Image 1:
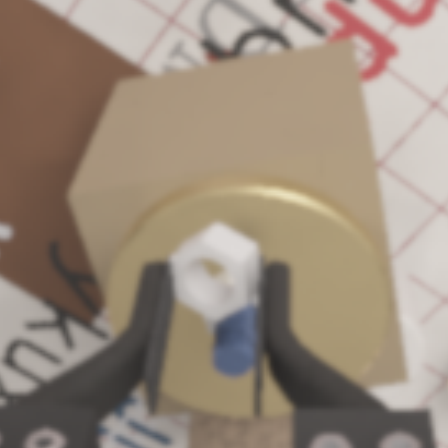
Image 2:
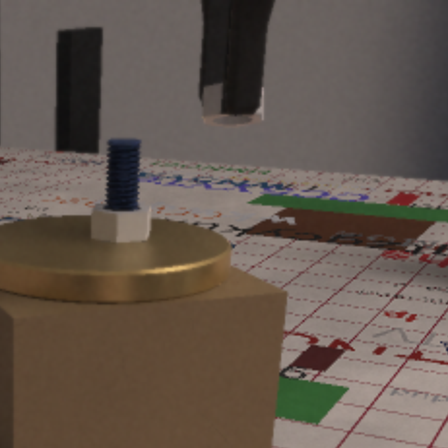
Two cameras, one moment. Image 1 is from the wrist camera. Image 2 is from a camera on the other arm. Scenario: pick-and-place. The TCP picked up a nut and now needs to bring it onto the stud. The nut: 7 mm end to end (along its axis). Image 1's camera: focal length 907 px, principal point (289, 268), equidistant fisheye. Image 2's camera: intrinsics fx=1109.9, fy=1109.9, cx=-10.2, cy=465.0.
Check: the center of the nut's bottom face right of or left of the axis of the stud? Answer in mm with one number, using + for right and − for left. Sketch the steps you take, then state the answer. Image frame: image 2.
Leading end at (232, 120), stud at (124, 140)
Gap along the axis ≈ 3.8 mm
Pushed straight on, it lands at (231, 137)
Its miss has a component of 106.8 px right
Scale that way ≈ 4.47 px/mm
Offset = 106.8 / 4.47 = 23.9 mm
So: 23.9
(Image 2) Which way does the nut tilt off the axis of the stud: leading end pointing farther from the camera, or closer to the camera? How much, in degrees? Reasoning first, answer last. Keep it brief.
If it were straight, the nut would be seen about 83° from end-on
It's seen about 103° from end-on
Its rear end leans 103 - 83 = 20° farther from the camera, so its leading end points closer to the camera
So: 20° closer
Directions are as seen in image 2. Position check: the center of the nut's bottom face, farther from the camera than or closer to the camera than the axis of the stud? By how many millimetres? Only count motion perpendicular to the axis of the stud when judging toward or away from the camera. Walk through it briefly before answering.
Image 2: leading end at (232, 120), stud at (124, 140)
Image 1: leading end at (225, 262), stud at (232, 362)
Let g be the gap along the axis, d the offset away from image 2's camera, and s the offset to the right in image 2
s ≈ 23.9 mm
In image 2 it looks 4.5 mm out along the axis: 0.99 g + 0.13 d - 0.01 s = 4.5
In image 1 it looks -2.6 mm across the axis (right is positive): -0.98 d + 0.17 s = -2.6
Solving: g = 3.9 mm, d = 6.8 mm
So: 6.8 mm farther
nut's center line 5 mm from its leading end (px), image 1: (213, 276)
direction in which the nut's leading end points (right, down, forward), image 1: [0.33, -0.47, 0.82]
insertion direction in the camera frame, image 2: [0.01, 0.91, 0.41]
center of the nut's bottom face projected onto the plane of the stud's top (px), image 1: (226, 249)
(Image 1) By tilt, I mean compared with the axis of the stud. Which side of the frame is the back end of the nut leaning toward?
Left
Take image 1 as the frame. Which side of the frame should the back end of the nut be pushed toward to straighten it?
Right
